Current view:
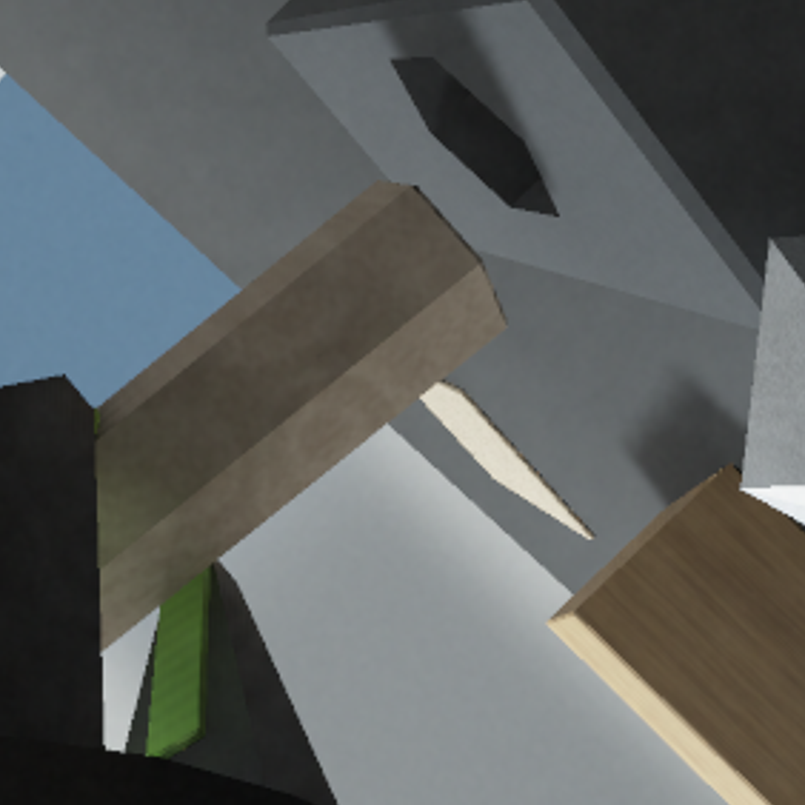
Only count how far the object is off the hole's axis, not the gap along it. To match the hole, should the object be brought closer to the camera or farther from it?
Closer

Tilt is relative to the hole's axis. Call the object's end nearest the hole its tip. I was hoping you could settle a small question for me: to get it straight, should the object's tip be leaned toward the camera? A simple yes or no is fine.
Yes

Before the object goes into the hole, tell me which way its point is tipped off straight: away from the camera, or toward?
Away

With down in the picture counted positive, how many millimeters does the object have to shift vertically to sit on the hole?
-5.9 mm

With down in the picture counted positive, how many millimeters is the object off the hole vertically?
5.9 mm

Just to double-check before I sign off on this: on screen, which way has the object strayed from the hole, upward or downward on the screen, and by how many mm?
Downward, 5.9 mm

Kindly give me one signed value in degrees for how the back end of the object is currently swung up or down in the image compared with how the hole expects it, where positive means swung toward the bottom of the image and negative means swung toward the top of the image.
-6°

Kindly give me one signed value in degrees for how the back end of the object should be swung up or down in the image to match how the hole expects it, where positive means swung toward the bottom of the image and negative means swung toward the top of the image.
+6°

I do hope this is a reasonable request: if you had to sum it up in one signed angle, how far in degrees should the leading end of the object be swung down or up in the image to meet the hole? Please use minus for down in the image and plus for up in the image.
+6°
